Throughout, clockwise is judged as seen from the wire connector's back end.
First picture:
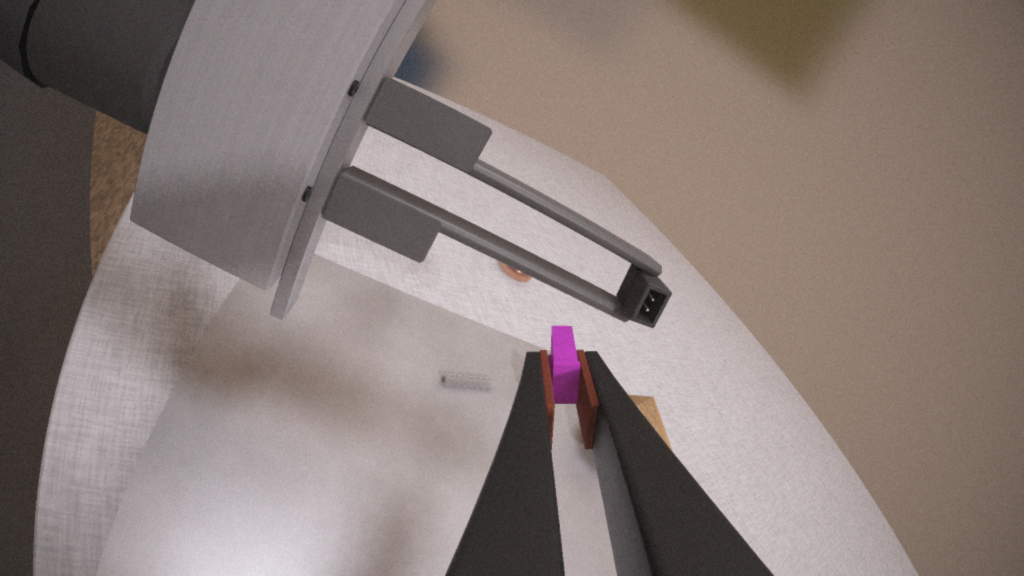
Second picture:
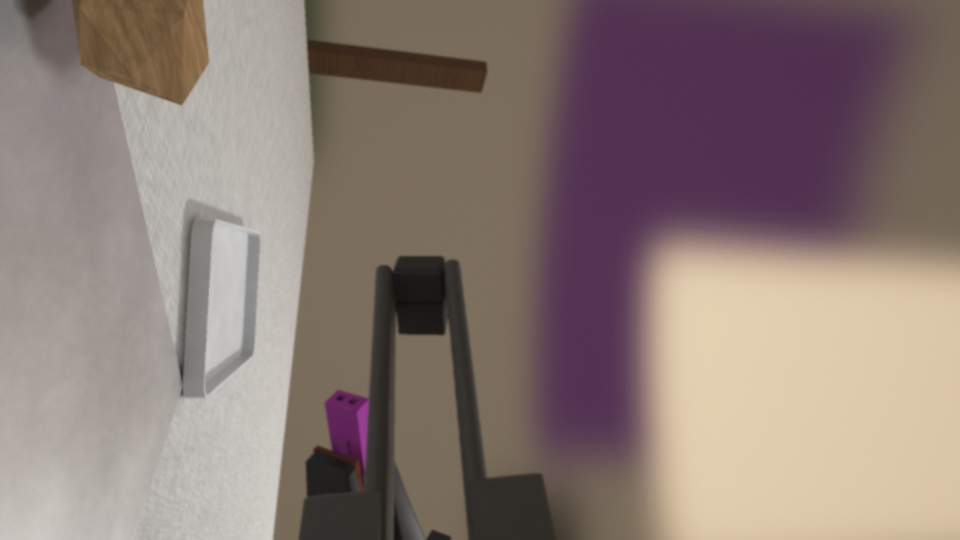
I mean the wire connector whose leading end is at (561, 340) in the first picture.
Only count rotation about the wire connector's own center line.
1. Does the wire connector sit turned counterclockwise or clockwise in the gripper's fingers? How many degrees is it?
0°
